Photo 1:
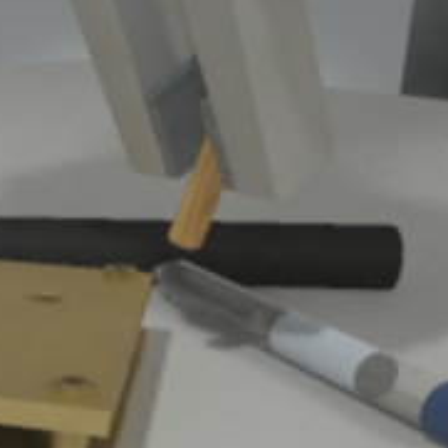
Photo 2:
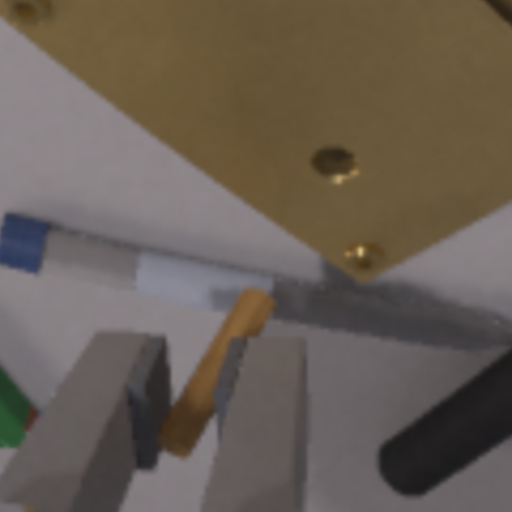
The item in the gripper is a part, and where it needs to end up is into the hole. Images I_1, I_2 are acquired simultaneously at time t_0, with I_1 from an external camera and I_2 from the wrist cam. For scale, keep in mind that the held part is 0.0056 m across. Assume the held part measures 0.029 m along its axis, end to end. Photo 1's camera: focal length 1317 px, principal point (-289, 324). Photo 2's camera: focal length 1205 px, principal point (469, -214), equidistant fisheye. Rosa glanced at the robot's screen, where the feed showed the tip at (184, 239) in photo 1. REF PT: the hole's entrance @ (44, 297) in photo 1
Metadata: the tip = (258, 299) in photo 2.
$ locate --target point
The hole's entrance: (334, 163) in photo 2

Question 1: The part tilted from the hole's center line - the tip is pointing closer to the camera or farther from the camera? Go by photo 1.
Farther

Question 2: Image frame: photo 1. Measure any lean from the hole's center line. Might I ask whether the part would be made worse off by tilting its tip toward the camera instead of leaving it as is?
No

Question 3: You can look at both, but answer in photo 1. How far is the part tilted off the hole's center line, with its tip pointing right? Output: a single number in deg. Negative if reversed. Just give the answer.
-12

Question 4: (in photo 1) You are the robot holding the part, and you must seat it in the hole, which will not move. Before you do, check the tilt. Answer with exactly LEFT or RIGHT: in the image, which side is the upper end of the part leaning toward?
RIGHT

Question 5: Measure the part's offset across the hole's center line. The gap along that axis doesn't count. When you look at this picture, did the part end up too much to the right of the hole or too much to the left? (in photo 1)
right

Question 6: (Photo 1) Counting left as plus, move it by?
22.5 mm
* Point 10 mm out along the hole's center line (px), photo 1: (48, 242)
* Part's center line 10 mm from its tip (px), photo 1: (204, 189)
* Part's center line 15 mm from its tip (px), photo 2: (216, 371)
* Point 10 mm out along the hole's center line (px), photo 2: (331, 214)
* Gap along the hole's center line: 10.7 mm
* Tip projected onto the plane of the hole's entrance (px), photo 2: (263, 246)
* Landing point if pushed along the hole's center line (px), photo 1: (178, 299)
